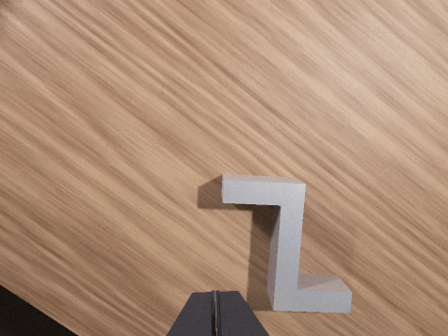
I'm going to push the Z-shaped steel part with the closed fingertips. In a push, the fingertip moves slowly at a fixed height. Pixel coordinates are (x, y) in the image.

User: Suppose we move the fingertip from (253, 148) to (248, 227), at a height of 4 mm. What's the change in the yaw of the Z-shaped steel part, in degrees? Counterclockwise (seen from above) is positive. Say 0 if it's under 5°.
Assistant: 18
